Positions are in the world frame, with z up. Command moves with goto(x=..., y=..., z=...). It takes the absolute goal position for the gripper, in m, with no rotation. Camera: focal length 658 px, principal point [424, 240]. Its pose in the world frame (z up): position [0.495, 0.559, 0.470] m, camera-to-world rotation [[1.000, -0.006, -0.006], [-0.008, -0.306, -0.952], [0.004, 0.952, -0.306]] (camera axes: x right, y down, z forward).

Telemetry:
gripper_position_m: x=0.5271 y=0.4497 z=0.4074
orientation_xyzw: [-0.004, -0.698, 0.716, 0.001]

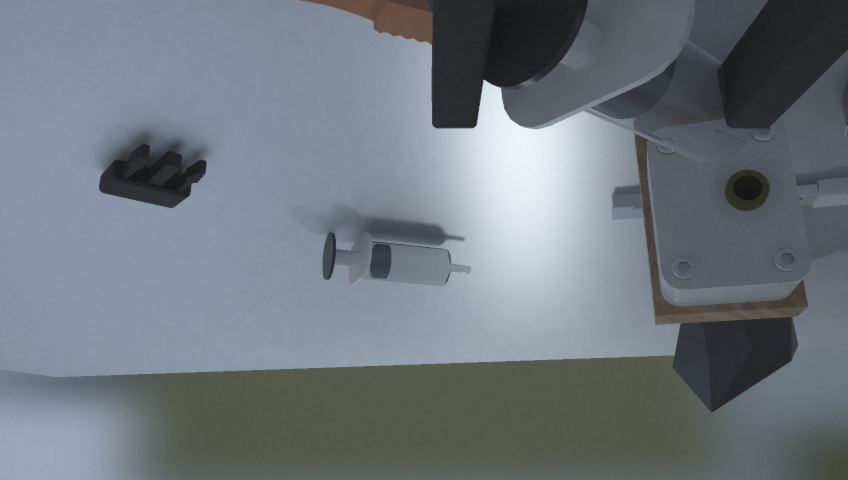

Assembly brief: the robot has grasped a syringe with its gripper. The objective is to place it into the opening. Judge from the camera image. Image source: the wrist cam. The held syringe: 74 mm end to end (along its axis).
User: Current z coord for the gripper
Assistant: 0.4074

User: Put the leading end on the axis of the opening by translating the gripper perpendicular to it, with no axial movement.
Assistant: goto(x=0.5299, y=0.4506, z=0.4098)

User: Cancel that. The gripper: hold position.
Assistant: goto(x=0.5271, y=0.4497, z=0.4074)
